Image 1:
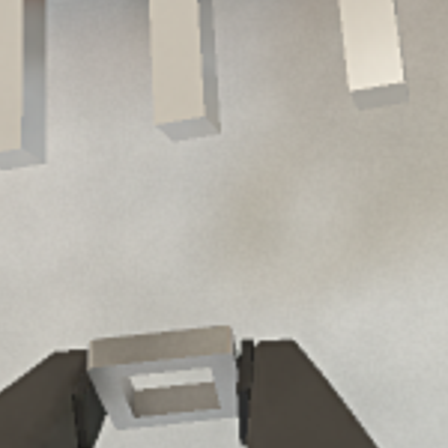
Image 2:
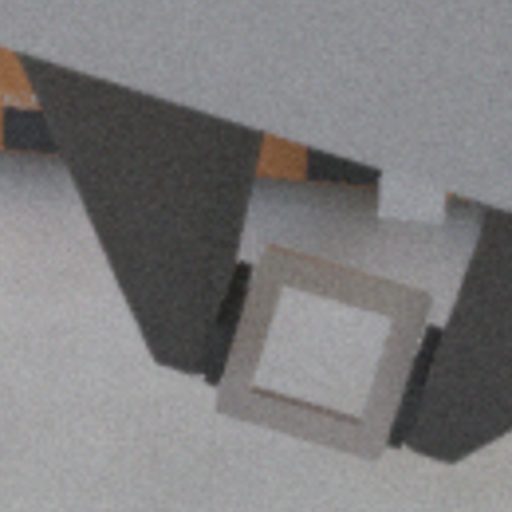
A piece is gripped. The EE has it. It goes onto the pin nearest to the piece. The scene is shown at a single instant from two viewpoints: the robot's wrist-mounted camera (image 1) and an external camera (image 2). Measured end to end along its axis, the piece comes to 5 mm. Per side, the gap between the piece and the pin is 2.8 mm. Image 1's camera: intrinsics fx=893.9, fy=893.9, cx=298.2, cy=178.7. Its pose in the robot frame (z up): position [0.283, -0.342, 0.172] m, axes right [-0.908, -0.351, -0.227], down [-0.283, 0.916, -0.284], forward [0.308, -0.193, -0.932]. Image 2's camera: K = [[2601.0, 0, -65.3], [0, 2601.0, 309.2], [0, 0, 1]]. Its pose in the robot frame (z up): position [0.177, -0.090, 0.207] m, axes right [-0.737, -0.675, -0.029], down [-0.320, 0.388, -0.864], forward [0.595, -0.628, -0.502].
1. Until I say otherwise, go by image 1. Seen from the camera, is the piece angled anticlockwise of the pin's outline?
No
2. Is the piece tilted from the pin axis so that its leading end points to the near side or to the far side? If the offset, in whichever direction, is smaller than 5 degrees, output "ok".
Far side
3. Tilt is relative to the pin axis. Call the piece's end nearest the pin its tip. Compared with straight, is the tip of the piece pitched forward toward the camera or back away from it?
The tip is pitched back away from the camera.
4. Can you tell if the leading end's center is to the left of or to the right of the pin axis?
Left
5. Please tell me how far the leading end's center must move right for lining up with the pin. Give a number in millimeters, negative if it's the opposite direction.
5
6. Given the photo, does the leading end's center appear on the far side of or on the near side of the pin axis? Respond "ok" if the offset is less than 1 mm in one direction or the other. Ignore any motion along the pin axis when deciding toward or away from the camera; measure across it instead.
Far side
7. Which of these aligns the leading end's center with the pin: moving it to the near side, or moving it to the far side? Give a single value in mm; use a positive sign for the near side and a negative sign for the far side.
5
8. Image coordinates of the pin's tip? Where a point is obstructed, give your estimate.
(188, 129)
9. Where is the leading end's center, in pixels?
(170, 365)
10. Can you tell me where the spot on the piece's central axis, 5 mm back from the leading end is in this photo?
(171, 392)
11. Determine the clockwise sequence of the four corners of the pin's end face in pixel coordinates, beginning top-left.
(154, 125), (204, 116), (221, 134), (173, 142)
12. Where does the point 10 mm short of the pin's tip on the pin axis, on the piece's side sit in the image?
(191, 183)
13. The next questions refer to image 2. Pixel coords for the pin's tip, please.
(412, 192)
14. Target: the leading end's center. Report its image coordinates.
(322, 348)
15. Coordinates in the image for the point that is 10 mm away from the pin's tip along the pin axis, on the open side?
(403, 225)
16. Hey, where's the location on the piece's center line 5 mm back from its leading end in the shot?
(321, 355)
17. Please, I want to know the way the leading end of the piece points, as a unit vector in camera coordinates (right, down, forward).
[0.17, -0.16, 0.97]
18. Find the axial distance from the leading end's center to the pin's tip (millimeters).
40
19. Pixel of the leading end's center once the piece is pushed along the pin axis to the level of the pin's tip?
(365, 209)
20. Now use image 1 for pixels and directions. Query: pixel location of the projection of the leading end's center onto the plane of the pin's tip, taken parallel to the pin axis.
(161, 141)
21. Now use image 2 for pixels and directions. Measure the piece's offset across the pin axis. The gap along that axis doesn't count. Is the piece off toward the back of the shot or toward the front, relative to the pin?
Toward the back
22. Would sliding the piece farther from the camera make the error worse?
Yes
